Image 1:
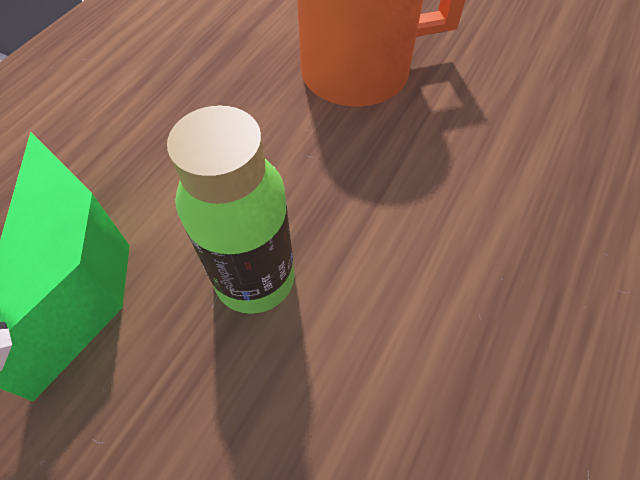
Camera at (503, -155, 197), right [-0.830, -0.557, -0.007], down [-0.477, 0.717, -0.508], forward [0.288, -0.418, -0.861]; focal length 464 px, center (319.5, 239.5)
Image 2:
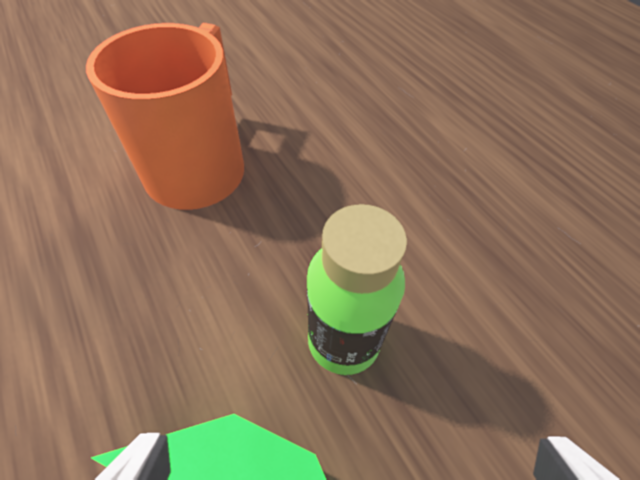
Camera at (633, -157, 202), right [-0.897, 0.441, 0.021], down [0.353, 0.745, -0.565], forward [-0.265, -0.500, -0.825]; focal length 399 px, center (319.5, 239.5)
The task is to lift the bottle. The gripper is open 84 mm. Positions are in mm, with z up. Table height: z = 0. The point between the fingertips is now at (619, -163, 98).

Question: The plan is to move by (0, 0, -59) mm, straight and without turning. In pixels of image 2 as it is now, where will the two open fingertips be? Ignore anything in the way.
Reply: (219, 473) and (457, 475)

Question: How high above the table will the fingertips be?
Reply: 39 mm

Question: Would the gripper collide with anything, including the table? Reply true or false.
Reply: true
